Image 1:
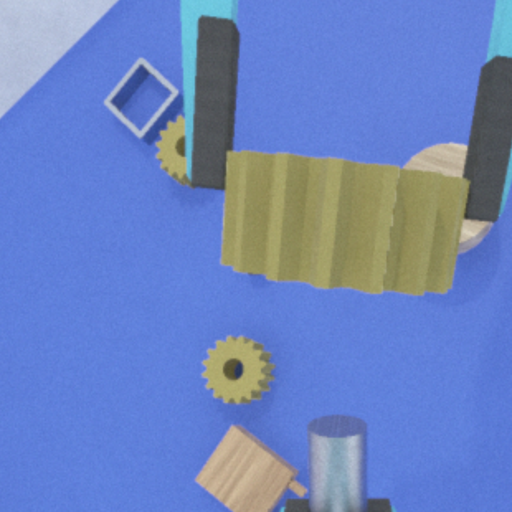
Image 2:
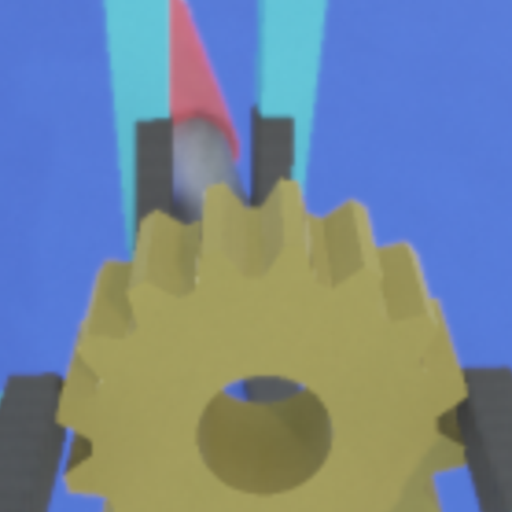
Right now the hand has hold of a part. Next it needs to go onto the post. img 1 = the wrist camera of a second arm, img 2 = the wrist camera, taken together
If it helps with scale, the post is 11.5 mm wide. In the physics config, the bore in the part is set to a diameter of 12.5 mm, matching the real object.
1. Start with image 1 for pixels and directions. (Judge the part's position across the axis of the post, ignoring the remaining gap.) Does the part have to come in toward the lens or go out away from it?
out
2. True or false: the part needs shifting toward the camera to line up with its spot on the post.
False
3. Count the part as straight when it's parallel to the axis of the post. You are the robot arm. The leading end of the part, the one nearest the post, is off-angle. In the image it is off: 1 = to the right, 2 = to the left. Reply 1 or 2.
2
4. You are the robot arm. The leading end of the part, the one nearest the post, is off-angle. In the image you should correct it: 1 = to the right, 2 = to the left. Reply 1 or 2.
1
